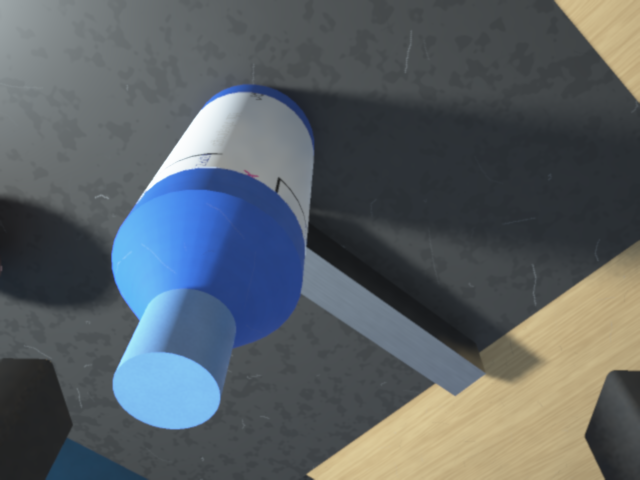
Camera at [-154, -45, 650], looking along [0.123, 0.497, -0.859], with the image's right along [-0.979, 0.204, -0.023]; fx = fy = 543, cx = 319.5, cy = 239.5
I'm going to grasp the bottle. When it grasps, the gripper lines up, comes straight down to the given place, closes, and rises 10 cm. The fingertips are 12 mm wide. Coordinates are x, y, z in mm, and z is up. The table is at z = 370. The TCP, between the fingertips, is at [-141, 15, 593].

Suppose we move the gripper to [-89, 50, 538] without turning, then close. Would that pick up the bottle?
Yes.

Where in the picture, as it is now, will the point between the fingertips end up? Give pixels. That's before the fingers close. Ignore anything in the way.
[172, 360]

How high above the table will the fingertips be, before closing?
168 mm

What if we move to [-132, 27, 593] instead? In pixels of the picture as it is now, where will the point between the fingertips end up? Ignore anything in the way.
[286, 458]

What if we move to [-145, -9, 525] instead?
[326, 105]

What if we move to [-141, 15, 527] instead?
[330, 200]
